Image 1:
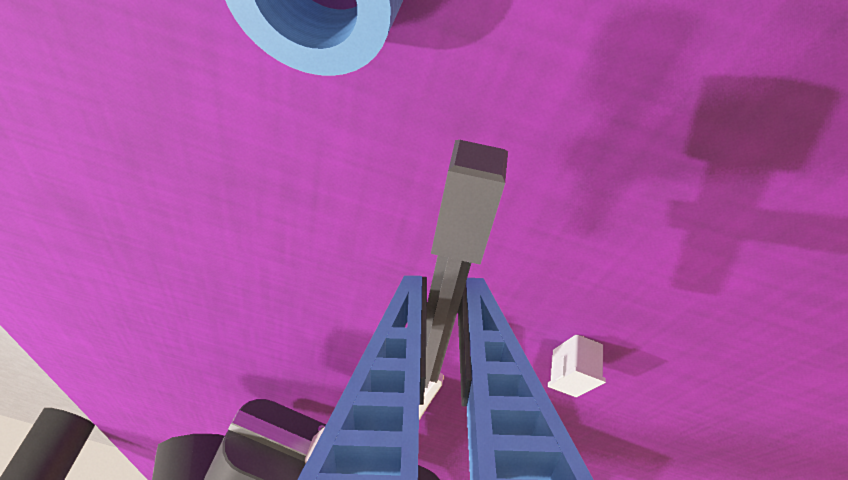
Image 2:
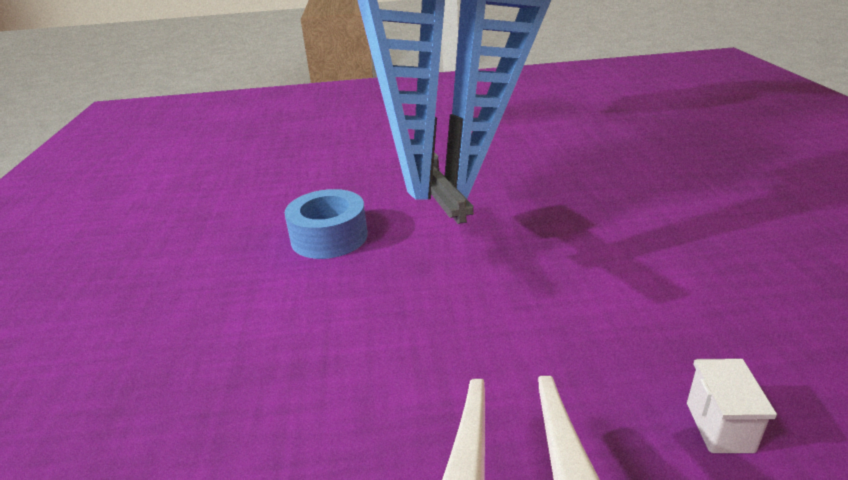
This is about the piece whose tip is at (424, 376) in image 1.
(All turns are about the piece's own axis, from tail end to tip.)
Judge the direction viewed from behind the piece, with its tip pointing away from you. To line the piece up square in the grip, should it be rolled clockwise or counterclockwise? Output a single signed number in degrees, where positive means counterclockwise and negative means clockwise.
9

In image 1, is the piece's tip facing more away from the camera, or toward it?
Away

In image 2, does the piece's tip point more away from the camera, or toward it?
Toward

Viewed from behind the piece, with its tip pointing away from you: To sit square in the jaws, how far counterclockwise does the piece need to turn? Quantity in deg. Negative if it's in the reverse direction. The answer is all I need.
9
